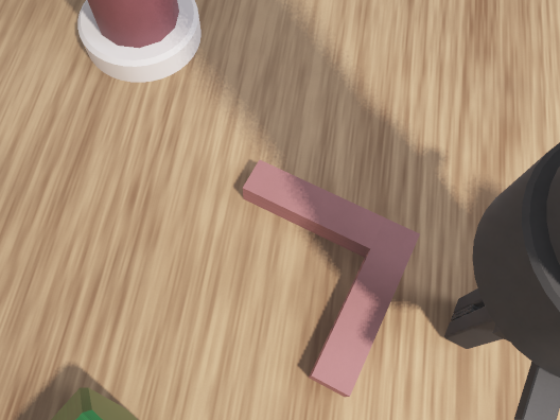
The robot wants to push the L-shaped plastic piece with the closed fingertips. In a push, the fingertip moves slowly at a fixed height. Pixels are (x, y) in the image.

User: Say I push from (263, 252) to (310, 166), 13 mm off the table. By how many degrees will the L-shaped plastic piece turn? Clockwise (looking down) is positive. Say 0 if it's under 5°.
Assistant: 35
